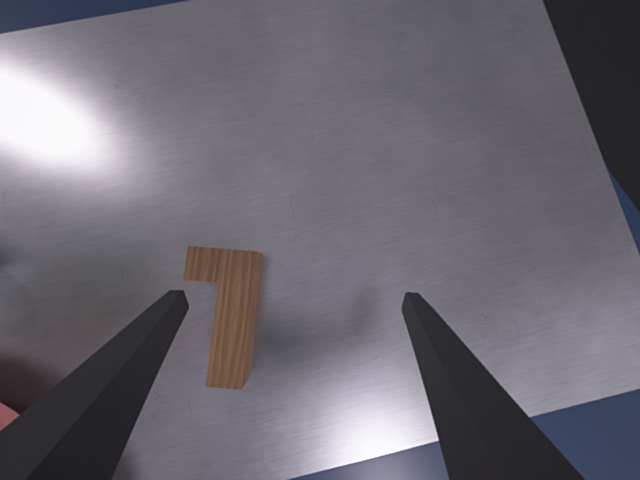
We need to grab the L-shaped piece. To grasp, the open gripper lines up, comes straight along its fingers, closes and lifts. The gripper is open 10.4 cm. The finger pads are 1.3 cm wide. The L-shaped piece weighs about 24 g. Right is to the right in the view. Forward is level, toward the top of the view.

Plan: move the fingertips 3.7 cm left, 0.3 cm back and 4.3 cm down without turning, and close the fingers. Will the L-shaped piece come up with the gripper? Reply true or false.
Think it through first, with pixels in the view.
Open fingertips: (161, 296) and (323, 297)
Their height above the table: 0.7 cm
Way in: clear.
The fingers overlap it by 2.1 cm from their tips.
Width at the pads: 2.0 cm
Once gripped, the pads press on it head-on.
Weight: about 24 g
Center of mass: (230, 303)
The pads can hold that.
Answer: true

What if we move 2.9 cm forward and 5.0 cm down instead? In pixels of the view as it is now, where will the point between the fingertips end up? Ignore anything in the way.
(301, 249)

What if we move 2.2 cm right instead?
(341, 299)

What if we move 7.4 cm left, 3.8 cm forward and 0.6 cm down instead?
(154, 223)

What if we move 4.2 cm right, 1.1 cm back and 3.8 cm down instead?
(367, 310)

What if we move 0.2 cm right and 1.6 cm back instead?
(300, 333)

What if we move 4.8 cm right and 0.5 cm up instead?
(397, 300)
